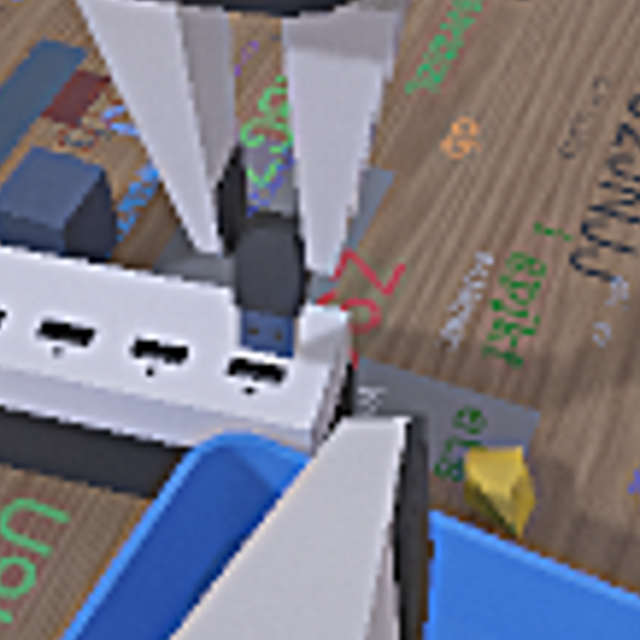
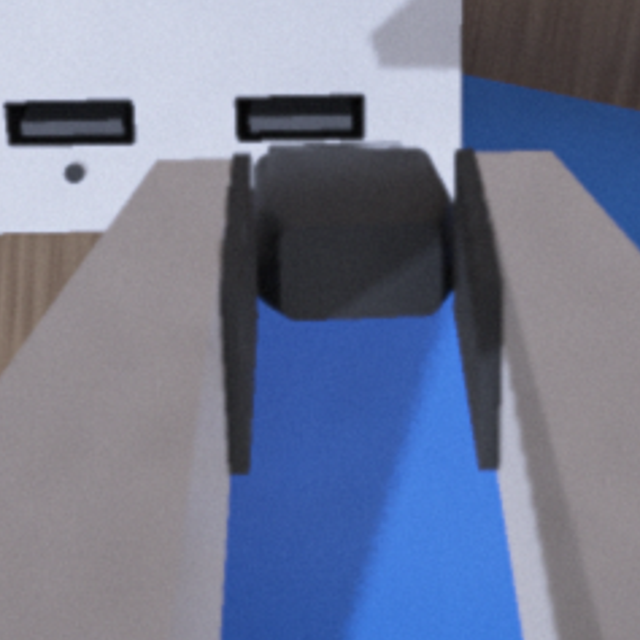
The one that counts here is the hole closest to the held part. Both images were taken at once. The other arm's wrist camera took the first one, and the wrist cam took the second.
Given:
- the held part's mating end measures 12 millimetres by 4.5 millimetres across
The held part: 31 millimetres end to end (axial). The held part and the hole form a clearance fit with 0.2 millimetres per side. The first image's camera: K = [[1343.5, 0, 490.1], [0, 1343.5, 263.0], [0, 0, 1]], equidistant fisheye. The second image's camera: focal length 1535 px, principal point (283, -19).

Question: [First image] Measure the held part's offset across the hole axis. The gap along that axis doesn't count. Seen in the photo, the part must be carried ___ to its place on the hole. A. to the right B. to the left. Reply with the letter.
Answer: B

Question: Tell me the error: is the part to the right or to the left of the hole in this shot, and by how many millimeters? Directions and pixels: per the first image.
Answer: To the right, 2.8 millimeters

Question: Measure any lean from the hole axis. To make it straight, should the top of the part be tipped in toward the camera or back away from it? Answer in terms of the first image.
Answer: It should be tipped 13 degrees in toward the camera.

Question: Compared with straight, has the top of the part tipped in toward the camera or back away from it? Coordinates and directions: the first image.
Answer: It has tipped 13 degrees back away from the camera.

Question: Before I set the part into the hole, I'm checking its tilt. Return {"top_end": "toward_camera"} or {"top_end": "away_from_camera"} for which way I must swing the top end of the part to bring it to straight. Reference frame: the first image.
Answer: {"top_end": "toward_camera"}

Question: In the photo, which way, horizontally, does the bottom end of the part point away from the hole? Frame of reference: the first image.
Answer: Left

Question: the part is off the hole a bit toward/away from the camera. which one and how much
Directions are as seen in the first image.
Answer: toward, 1.4 mm
